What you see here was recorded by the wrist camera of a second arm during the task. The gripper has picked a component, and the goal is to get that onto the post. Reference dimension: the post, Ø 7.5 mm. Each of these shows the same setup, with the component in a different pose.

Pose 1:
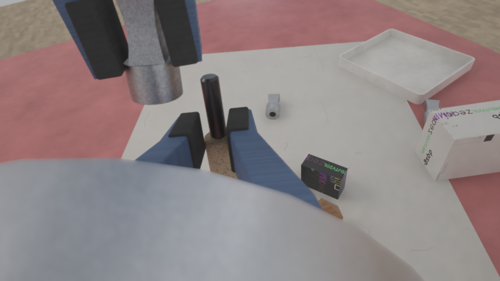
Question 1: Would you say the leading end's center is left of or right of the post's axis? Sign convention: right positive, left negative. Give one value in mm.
-20.1
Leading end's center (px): [157, 95]
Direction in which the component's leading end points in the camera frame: [0.03, 0.87, 0.49]

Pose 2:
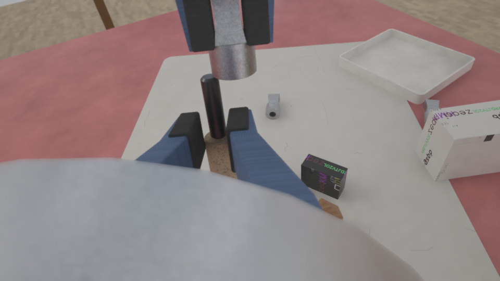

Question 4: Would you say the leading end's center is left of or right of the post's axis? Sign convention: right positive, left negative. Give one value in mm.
10.4
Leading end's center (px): [234, 71]
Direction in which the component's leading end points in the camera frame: [0.09, 0.84, 0.54]

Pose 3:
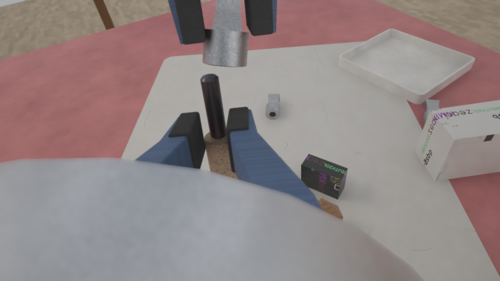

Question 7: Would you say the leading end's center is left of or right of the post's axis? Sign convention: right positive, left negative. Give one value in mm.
7.0
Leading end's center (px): [224, 64]
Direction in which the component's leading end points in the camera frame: [-0.08, 0.94, 0.33]

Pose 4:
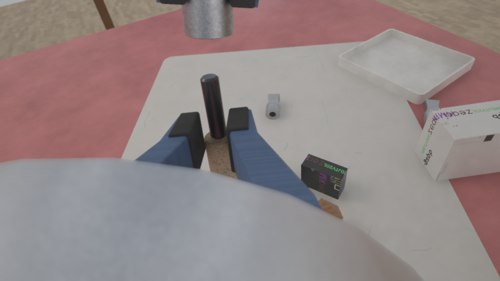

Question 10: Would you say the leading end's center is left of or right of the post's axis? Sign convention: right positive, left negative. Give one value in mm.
2.7
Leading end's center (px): [209, 33]
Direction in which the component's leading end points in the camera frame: [0.00, 0.86, 0.51]

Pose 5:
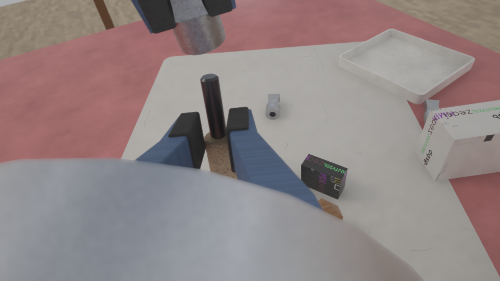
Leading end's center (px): [203, 41]
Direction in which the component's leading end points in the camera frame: [0.22, 0.65, 0.73]

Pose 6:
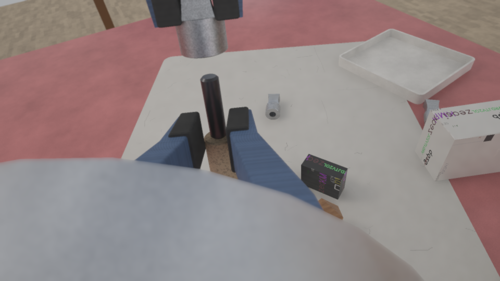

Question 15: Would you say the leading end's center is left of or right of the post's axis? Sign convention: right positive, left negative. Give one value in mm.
0.0
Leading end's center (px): [204, 50]
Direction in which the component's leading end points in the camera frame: [0.09, 0.84, 0.54]

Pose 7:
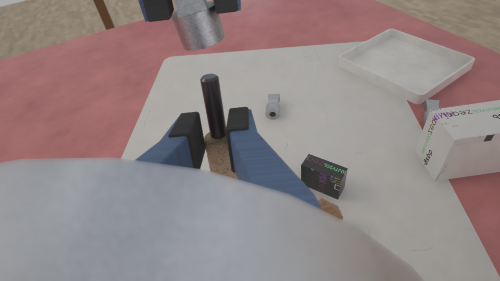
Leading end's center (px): [204, 42]
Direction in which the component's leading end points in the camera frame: [0.25, 0.79, 0.56]

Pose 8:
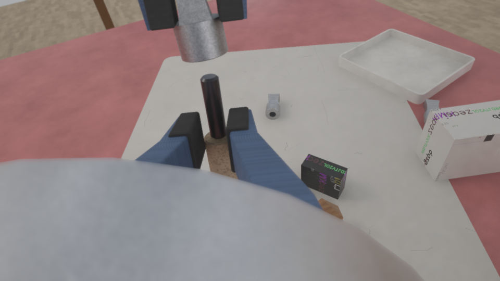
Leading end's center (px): [205, 54]
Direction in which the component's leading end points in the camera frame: [0.17, 0.85, 0.50]
